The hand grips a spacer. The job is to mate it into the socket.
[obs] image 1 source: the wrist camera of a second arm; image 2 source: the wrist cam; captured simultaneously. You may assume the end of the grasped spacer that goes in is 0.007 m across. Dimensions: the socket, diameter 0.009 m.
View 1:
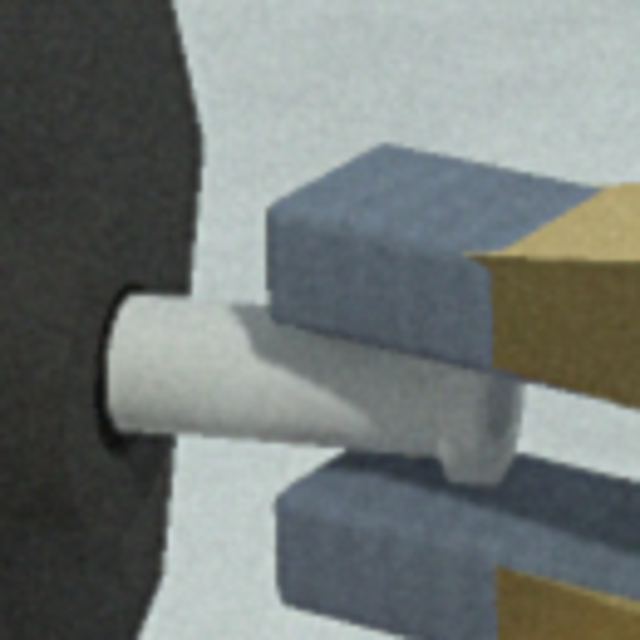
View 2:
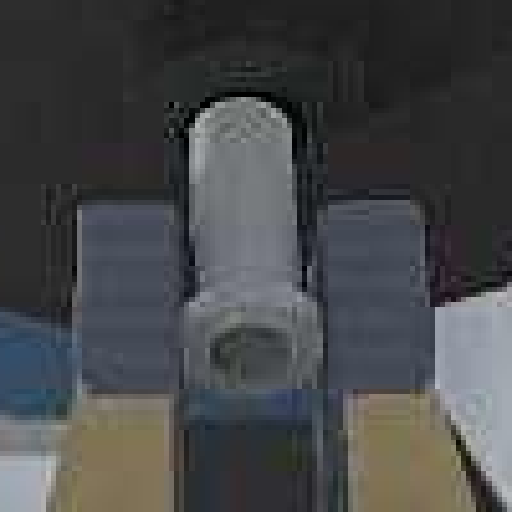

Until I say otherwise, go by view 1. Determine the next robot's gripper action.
It's lined up and straight, so guide it straight in.
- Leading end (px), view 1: [131, 362]
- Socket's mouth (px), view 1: [125, 369]
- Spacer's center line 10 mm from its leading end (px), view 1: [317, 377]
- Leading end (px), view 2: [241, 134]
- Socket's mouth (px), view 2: [244, 135]
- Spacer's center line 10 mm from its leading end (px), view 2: [245, 239]
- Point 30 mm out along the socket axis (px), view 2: [265, 486]
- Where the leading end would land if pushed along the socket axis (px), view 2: [240, 132]
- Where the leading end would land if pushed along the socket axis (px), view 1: [127, 362]
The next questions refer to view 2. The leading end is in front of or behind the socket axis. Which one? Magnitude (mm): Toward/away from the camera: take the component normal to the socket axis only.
0.3 mm in front
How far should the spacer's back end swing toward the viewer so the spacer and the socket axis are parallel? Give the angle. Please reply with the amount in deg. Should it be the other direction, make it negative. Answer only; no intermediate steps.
0
